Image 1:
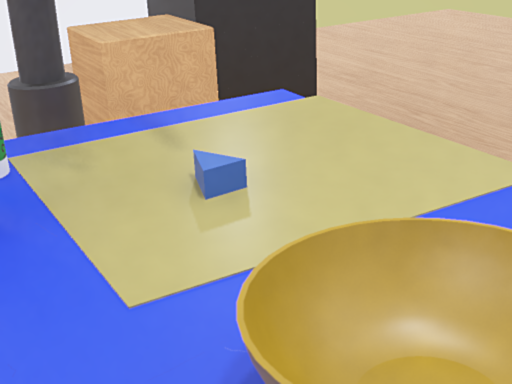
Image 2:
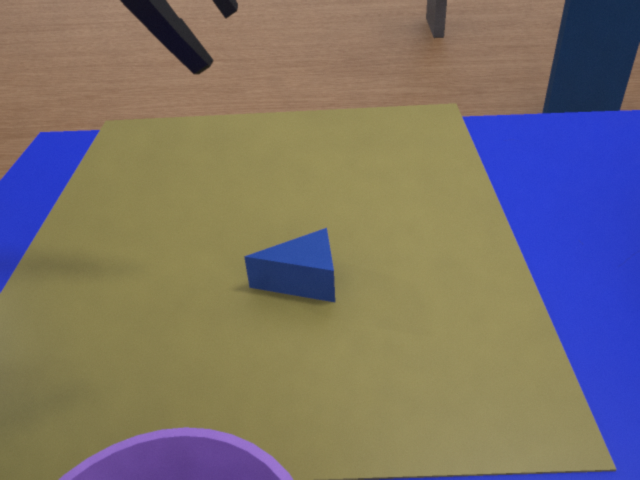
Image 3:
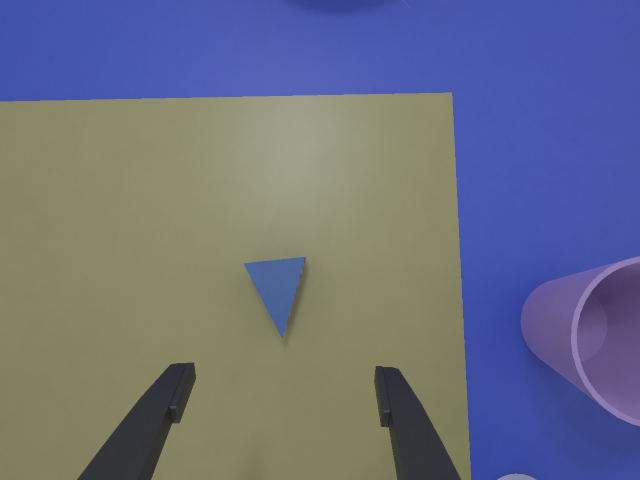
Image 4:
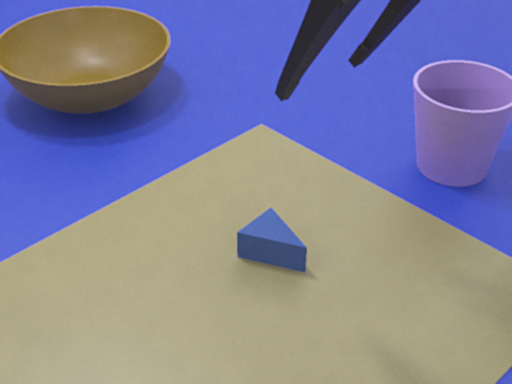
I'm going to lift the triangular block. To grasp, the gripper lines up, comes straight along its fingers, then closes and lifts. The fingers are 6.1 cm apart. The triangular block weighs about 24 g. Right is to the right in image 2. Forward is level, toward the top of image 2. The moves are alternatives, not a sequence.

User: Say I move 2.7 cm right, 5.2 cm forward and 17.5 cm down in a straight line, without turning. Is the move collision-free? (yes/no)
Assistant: no

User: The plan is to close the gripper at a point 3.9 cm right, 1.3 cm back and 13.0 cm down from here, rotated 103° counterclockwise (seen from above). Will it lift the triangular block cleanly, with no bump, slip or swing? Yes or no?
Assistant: No

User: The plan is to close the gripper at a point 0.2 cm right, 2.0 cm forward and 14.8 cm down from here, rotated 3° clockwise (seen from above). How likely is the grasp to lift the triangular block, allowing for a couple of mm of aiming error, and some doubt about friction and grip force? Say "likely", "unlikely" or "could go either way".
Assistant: likely

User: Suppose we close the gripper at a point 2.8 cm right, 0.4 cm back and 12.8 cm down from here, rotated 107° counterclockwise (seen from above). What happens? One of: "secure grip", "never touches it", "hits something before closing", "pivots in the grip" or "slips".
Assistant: never touches it

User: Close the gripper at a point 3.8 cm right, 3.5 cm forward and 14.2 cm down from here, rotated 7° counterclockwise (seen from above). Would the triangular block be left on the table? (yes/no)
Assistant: yes

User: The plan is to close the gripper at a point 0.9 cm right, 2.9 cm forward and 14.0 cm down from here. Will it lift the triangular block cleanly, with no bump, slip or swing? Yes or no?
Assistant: Yes
